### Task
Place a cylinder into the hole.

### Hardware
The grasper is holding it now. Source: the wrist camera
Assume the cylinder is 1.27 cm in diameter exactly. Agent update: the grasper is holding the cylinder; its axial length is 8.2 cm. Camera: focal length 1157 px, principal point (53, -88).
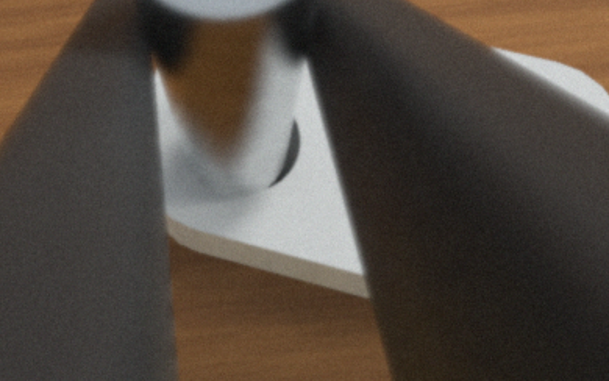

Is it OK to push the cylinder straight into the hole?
No. Shift the cylinder 2 mm right and 1 mm up in the image. Then slide it straight in.
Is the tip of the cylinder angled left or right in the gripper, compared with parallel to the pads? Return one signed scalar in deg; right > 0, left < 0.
2
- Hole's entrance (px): (248, 138)
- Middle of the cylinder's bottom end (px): (234, 145)
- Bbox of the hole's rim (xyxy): [196, 87, 300, 190]
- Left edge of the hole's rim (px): (196, 139)
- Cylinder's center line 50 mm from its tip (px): (229, 46)
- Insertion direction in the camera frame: [0.12, 0.34, 0.93]
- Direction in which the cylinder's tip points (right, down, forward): [0.15, 0.35, 0.92]
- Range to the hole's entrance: 15.2 cm
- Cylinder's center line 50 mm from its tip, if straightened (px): (248, 52)
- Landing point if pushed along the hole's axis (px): (234, 149)
